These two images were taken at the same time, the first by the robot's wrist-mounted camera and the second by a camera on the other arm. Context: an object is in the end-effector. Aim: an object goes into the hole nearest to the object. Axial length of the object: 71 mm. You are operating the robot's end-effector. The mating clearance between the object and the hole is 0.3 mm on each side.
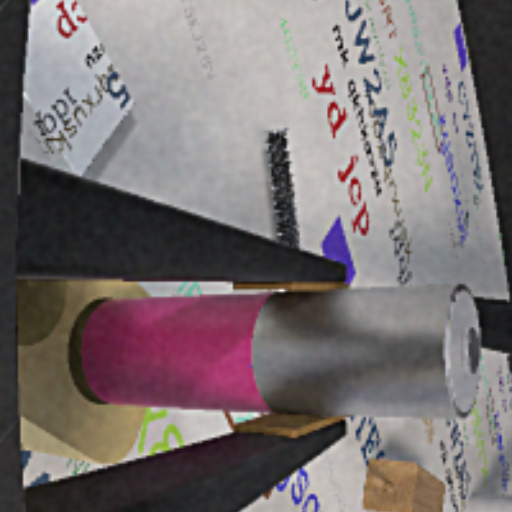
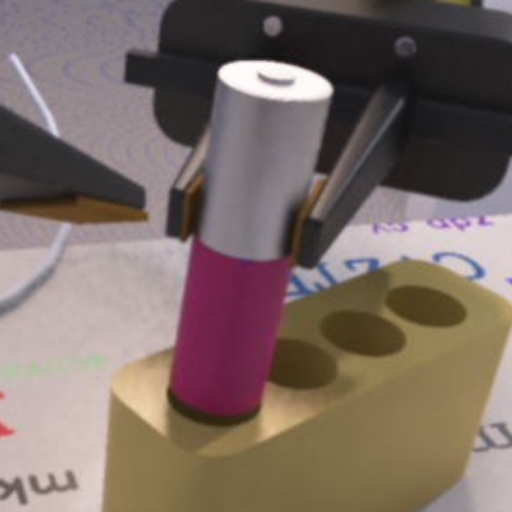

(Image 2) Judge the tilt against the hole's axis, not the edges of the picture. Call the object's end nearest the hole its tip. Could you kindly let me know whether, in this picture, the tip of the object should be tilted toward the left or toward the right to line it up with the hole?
The tip should be tilted toward the right.

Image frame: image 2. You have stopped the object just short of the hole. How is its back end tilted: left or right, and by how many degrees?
Right, 2°

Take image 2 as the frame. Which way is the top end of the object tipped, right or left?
It's tipped right.
